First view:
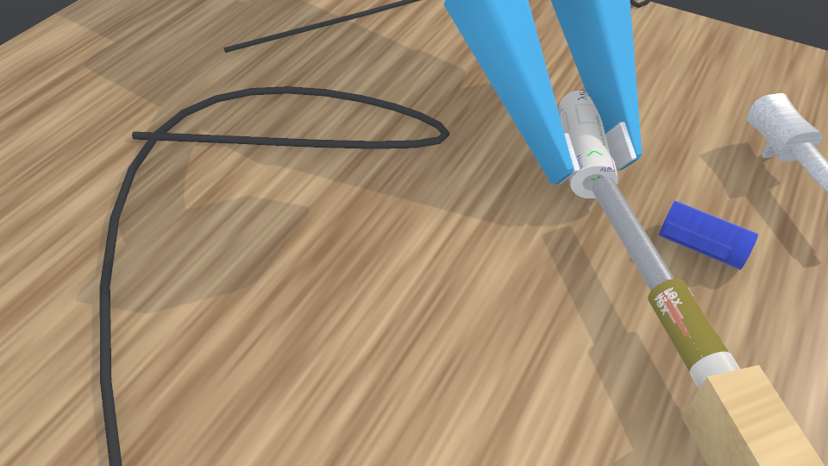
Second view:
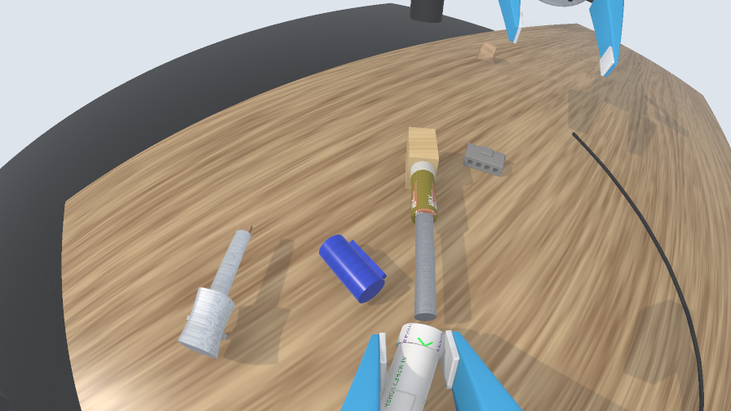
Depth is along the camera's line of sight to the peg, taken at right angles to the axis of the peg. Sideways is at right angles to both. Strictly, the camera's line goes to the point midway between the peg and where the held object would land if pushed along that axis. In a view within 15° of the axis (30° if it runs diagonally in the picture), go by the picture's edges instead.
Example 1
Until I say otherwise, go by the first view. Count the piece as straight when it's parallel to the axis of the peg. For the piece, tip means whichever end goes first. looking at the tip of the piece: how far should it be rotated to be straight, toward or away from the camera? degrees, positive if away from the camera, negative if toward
+8°
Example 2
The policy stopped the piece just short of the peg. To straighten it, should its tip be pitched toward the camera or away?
Its tip should be pitched away from the camera.
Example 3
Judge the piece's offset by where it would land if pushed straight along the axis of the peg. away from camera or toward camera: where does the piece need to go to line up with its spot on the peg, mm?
toward camera, 2.7 mm
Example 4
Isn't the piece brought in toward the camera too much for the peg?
No
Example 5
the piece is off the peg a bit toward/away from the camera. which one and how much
away, 2.7 mm
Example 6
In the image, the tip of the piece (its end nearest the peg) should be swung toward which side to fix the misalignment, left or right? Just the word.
right
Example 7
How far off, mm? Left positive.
2.1 mm
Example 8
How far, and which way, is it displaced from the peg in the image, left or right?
2.1 mm left
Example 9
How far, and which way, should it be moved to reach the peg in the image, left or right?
2.1 mm right
